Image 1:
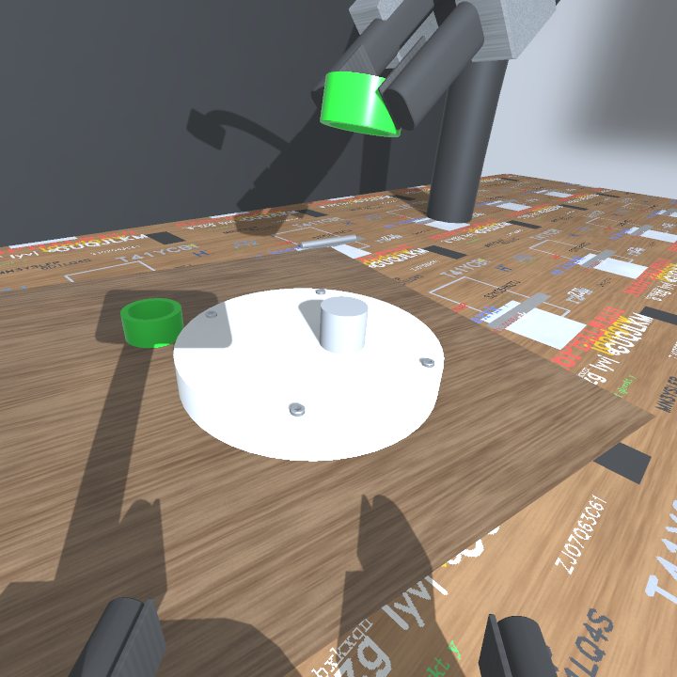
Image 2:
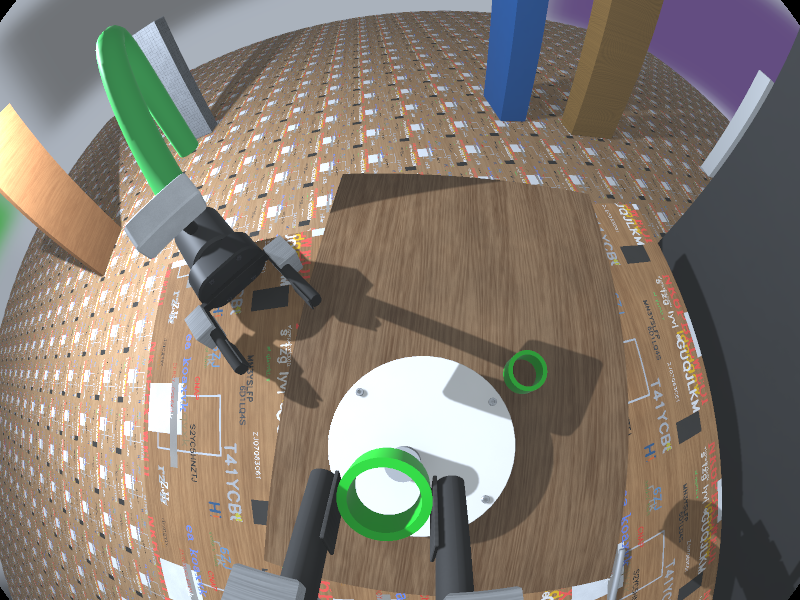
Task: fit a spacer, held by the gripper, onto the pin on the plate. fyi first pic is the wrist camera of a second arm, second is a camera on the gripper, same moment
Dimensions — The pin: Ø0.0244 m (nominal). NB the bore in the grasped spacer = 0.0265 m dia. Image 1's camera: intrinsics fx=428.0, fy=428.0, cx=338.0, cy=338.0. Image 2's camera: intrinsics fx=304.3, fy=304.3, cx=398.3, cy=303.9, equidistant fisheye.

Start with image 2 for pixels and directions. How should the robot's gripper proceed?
Swing the spacer's rear end 9.4 degrees toward the top of the picture, pivoting on its leading end. Shift the spacer 0.8 mm to the right and 0.7 mm toward the top of the picture. Then slide it straight on.

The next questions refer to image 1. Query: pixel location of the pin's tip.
[344, 305]

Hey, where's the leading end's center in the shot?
[359, 129]

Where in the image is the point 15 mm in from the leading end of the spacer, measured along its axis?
[366, 89]

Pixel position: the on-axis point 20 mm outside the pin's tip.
[347, 268]

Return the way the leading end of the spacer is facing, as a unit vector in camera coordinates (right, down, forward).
[-0.16, 0.92, 0.36]

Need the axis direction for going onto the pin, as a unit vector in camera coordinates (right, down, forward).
[-0.06, 0.87, 0.48]

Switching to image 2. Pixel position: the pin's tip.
[402, 464]

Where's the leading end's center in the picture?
[387, 486]

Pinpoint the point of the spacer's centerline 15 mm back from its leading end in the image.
[384, 499]

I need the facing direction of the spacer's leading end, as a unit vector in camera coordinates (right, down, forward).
[0.05, 0.25, 0.97]

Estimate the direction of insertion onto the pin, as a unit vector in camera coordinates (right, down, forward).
[0.07, 0.41, 0.91]

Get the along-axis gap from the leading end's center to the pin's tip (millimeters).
81.4 mm

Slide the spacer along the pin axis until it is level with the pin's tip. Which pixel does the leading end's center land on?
[401, 465]

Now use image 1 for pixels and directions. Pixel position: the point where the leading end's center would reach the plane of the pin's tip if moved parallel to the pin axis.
[346, 306]
